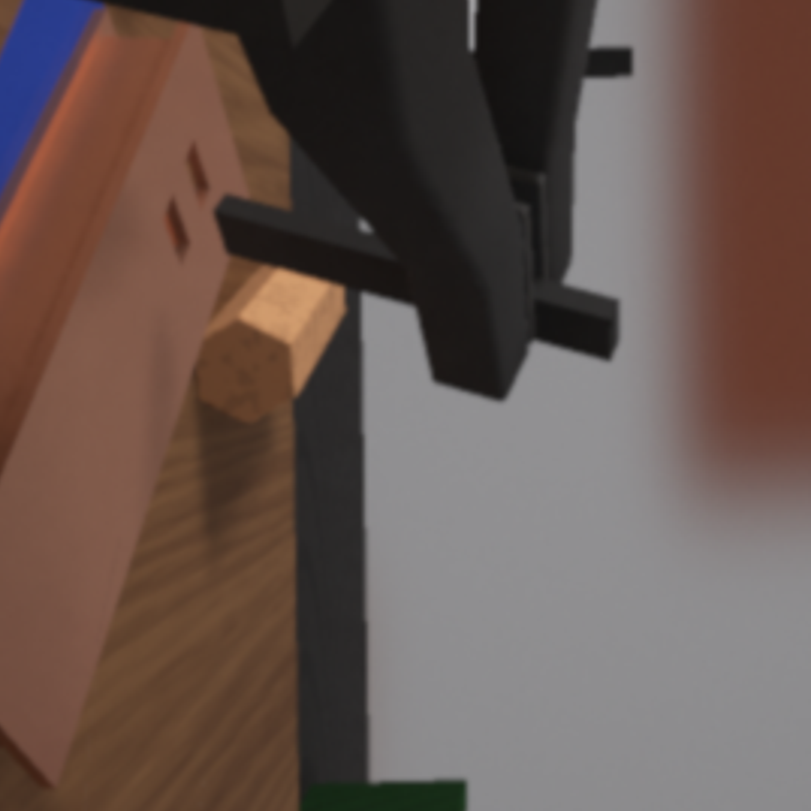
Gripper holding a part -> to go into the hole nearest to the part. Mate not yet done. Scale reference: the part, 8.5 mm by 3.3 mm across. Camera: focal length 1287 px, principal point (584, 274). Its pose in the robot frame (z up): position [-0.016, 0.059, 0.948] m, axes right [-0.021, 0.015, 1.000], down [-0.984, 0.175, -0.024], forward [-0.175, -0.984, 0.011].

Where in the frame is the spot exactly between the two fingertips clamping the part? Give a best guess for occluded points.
(504, 317)
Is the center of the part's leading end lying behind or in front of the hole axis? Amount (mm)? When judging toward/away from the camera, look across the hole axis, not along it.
in front, 3.5 mm
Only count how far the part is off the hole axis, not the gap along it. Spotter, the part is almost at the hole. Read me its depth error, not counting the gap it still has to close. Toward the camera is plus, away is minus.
+3.5 mm
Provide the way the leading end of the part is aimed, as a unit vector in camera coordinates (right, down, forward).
[-0.94, -0.25, 0.22]
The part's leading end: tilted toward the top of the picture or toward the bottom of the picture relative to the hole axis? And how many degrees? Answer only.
up, 12°
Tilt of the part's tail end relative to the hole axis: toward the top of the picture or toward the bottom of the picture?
down
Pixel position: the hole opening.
(177, 231)
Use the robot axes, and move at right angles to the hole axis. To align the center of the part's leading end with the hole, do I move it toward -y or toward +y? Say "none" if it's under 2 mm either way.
-y
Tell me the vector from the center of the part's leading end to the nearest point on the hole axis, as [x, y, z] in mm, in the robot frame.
[-1.8, -3.2, 0.1]
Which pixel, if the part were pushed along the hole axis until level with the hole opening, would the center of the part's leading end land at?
(167, 221)
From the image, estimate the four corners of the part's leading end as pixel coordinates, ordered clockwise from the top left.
(225, 193), (238, 236), (226, 254), (212, 210)
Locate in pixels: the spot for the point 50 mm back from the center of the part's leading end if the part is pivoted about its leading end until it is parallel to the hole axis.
(602, 239)
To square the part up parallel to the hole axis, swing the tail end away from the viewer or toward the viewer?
away
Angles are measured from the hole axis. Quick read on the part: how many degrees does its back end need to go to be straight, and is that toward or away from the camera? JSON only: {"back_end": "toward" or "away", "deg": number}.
{"back_end": "away", "deg": 10}
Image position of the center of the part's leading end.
(225, 224)
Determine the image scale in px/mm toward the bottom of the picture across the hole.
7.4
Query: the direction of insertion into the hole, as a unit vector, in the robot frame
[0.06, -0.07, -1.00]
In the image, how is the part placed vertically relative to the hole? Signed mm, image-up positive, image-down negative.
+1.2 mm
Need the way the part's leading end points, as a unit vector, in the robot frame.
[0.23, -0.27, -0.93]
